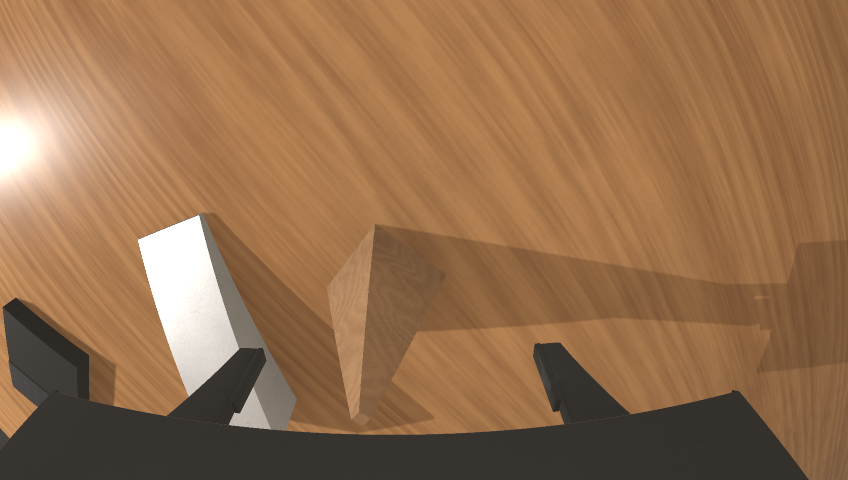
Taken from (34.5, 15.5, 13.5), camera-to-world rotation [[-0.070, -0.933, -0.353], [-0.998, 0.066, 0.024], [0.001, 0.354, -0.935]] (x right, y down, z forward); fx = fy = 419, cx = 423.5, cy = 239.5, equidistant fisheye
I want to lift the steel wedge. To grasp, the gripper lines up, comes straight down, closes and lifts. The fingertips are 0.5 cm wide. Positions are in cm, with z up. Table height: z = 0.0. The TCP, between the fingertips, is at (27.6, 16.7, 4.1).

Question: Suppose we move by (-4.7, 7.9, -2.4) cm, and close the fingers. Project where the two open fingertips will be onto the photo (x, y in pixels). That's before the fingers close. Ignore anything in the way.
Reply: (156, 401) and (311, 417)

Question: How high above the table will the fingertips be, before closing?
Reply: 1.7 cm

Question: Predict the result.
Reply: It's held firmly, and lifts cleanly.

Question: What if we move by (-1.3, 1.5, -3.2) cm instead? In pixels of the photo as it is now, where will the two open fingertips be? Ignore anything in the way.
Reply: (263, 332) and (469, 330)

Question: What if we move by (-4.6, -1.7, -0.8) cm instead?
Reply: (352, 441) and (565, 431)

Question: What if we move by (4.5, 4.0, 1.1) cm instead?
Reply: (90, 230) and (363, 215)

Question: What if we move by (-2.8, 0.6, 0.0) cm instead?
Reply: (270, 420) and (507, 420)

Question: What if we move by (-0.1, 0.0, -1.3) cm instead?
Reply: (278, 333) and (523, 328)

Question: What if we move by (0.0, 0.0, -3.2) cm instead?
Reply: (293, 302) and (512, 296)
